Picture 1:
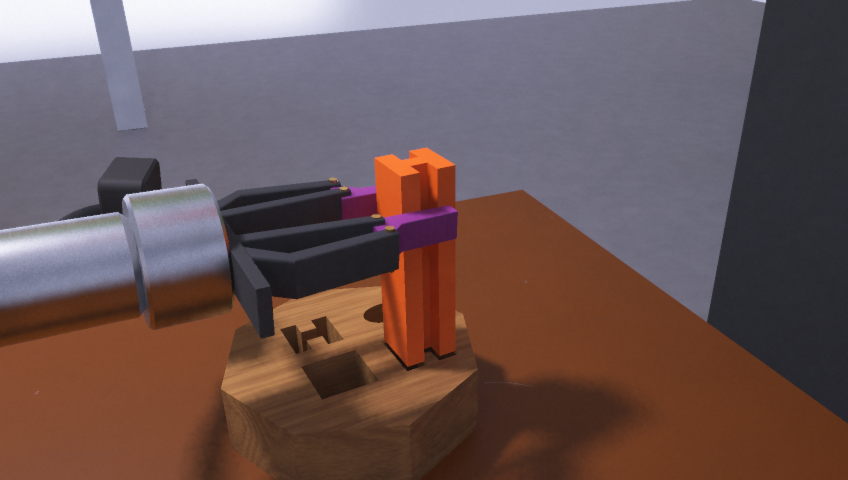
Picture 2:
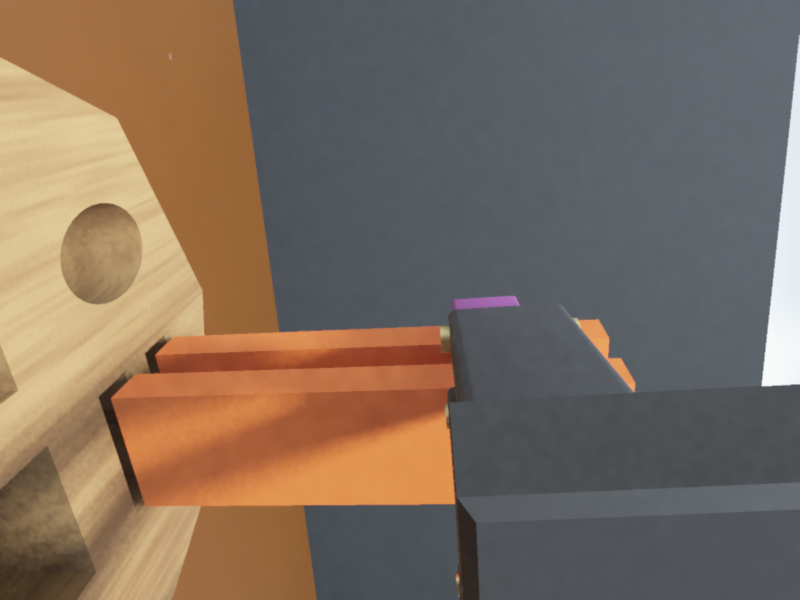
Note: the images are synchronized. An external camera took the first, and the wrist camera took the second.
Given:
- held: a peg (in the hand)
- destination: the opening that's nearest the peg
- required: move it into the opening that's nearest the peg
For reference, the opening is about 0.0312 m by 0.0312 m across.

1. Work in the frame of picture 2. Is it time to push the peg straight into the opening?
Yes. It's lined up and straight, so push it straight in.
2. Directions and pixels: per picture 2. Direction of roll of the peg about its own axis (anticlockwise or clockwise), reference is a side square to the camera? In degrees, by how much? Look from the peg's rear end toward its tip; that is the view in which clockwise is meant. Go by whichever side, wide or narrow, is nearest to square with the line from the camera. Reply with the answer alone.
Anticlockwise, 33.6°
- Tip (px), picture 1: (419, 345)
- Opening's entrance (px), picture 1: (419, 347)
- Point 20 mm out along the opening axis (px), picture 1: (418, 318)
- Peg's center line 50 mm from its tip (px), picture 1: (417, 268)
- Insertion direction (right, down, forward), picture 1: [0.02, 0.89, 0.45]
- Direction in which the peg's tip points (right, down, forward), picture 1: [0.02, 0.89, 0.45]
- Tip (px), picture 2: (160, 416)
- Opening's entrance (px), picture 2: (154, 416)
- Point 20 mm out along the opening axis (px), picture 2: (228, 414)
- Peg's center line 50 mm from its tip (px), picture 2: (352, 411)
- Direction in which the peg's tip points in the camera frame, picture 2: [-0.99, 0.05, 0.10]
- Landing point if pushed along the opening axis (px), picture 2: (153, 416)
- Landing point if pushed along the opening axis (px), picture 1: (419, 347)
